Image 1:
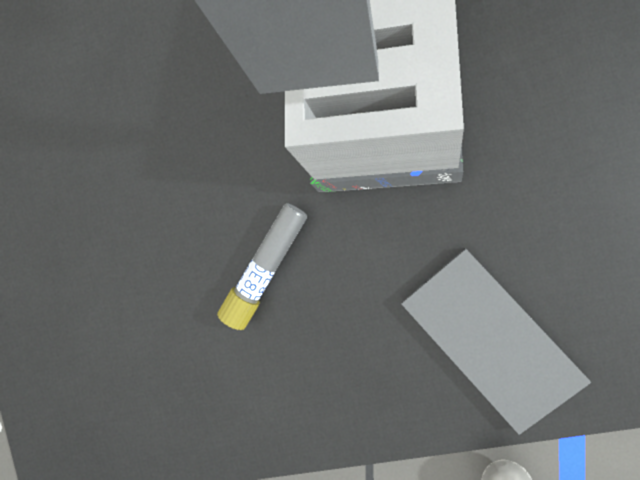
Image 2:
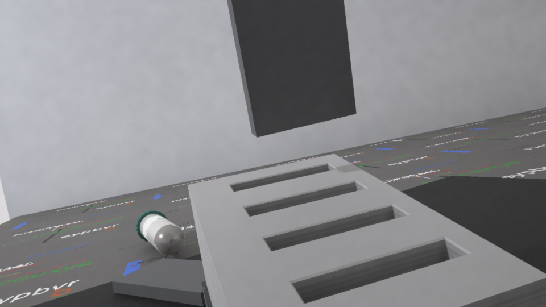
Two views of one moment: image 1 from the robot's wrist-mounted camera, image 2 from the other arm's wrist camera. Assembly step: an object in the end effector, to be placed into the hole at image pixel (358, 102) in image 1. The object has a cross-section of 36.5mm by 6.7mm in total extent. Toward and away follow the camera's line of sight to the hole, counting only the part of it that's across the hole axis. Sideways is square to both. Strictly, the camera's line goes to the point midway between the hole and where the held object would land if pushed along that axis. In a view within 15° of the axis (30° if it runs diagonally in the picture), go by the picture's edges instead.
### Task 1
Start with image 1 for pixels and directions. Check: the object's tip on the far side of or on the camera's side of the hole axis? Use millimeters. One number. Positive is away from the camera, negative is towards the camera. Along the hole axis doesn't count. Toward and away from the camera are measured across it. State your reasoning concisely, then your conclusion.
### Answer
Image 1: leading end at (318, 77), hole at (358, 102)
Image 2: leading end at (304, 123), hole at (283, 176)
Let g be the gap along the axis, d the offset away from image 1's camera, and s the offset to the right in image 1
s ≈ -8.4 mm
In image 1 it looks 11.3 mm out along the axis: 0.44 g + 0.9 d + 0.05 s = 11.3
In image 2 it looks 17.2 mm out along the axis: 0.94 g - 0.27 d - 0.2 s = 17.2
Solving: g = 17.8 mm, d = 4.3 mm
Final answer: 4.3

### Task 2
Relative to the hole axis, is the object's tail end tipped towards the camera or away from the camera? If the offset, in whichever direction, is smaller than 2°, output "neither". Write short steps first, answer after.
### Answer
If it were straight, the object would be seen about 31° from end-on
It's seen about 30° from end-on
Its tail end leans 31 - 30 = 1° towards the camera, so its leading end points away from the camera
Final answer: neither
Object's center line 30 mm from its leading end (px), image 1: (294, 18)
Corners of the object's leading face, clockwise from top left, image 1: (260, 74), (378, 60), (379, 81), (260, 94)
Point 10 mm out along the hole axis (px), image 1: (353, 88)
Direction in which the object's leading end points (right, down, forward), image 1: [0.20, 0.17, 0.96]
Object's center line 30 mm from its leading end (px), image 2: (291, 34)
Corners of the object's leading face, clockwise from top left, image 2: (251, 133), (347, 111), (356, 113), (256, 137)
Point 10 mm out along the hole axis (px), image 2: (280, 149)
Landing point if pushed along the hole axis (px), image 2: (309, 171)
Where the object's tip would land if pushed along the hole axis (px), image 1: (330, 102)

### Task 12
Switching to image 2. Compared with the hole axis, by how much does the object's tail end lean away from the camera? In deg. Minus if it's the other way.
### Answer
-1
